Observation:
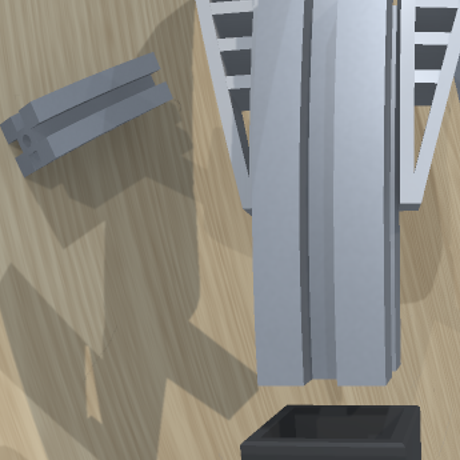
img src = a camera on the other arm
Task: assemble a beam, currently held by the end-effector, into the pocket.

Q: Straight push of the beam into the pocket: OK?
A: Yes. It's lined up and straight, so guide it straight in.
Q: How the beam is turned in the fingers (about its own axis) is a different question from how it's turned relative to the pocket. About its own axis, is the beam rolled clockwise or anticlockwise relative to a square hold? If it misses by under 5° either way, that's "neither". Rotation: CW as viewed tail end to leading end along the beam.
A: Clockwise
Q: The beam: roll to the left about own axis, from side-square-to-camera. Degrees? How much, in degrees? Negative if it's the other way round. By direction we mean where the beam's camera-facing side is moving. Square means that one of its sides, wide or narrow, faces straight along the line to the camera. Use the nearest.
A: 12.4
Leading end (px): (334, 374)
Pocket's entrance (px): (337, 421)
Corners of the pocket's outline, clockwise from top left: (260, 437), (294, 407), (404, 407), (390, 439)
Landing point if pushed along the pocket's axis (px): (336, 421)
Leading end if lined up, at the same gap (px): (335, 374)
